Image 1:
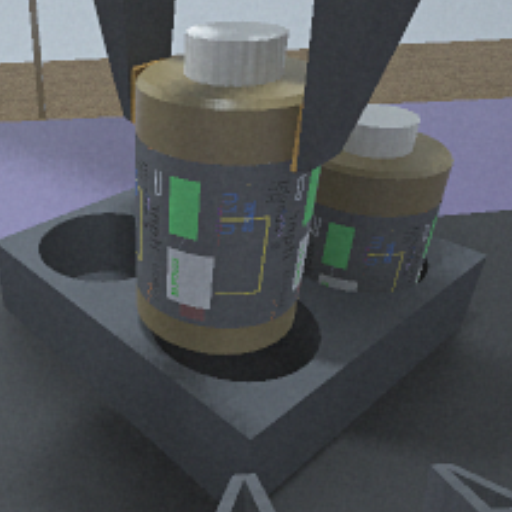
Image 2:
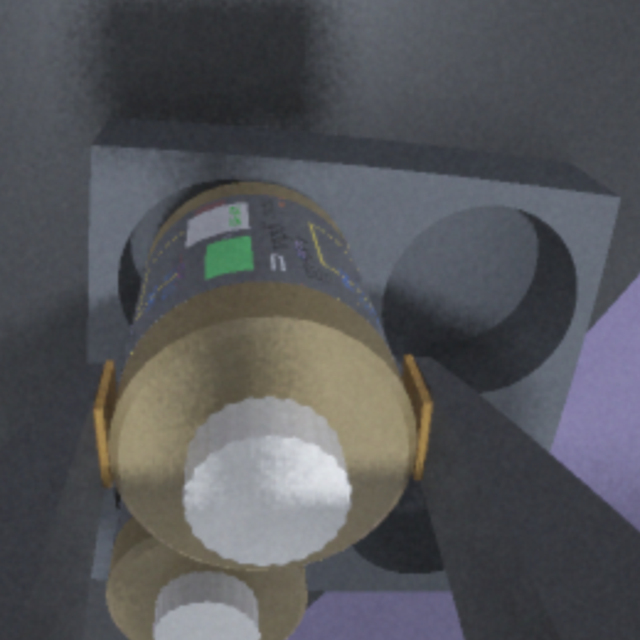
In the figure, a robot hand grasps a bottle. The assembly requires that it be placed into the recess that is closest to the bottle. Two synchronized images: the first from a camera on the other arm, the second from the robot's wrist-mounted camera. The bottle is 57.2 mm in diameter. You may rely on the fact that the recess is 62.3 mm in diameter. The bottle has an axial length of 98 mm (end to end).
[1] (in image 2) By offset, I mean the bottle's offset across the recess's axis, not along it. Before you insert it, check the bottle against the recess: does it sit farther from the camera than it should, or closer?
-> Closer

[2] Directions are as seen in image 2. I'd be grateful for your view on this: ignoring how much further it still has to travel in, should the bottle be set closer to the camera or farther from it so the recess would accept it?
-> farther

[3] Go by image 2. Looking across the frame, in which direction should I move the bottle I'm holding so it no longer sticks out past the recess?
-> To the left.
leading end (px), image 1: (213, 306)
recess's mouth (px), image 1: (232, 322)
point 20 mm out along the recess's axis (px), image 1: (237, 278)
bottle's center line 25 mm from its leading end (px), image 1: (217, 249)
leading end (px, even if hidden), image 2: (249, 280)
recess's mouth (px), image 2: (226, 285)
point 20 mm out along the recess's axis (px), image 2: (227, 315)
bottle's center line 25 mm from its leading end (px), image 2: (252, 319)
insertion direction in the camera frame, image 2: [-0.03, -0.43, 0.90]
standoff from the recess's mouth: 6.6 mm
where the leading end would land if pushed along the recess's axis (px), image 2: (248, 271)
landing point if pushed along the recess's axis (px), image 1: (212, 320)
